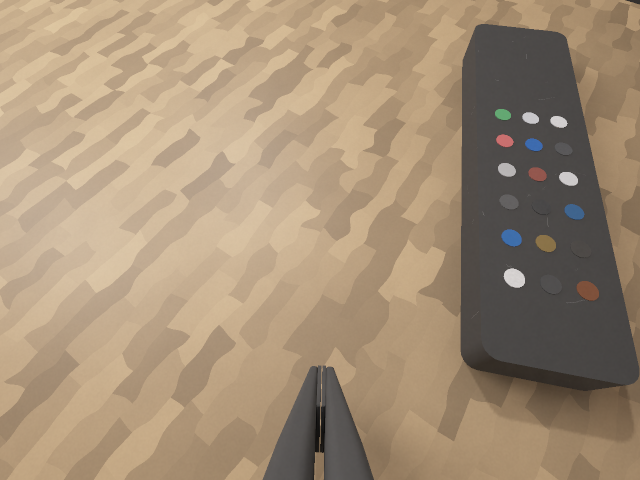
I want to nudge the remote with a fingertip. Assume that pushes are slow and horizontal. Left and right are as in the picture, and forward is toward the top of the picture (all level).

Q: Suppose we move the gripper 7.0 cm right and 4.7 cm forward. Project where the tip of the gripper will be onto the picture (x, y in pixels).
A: [506, 252]

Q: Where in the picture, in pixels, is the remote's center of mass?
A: [523, 166]

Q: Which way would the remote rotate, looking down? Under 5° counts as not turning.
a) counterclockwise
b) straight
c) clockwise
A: a
